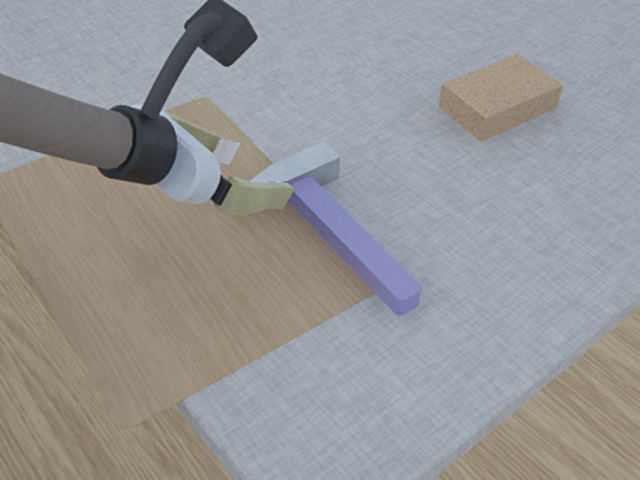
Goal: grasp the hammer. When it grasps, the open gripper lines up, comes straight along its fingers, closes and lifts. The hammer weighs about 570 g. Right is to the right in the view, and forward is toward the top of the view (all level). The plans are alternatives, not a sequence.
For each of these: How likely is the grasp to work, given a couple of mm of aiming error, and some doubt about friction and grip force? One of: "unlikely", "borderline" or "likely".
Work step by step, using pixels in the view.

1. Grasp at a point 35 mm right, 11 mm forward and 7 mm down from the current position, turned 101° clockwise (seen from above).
Open fingertips: (262, 185) and (329, 159)
Their height above the table: 34 mm
Way in: a finger hits the hammer at (326, 157).
Answer: unlikely

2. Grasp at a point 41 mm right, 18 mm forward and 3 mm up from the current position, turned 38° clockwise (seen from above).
Open fingertips: (300, 135) and (304, 185)
Their height above the table: 43 mm
Way in: clear.
Between the pads: nothing. They close 9 mm to the side of it.
Answer: unlikely
